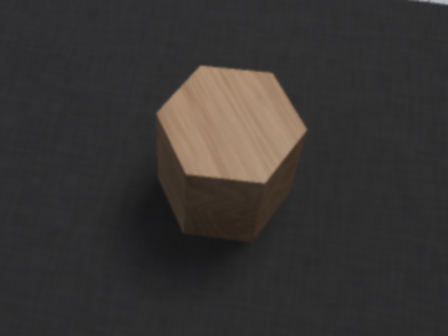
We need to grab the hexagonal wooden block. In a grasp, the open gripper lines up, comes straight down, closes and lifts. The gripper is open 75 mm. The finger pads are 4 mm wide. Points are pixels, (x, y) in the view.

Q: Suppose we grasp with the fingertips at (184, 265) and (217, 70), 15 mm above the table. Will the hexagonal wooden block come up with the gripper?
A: Yes
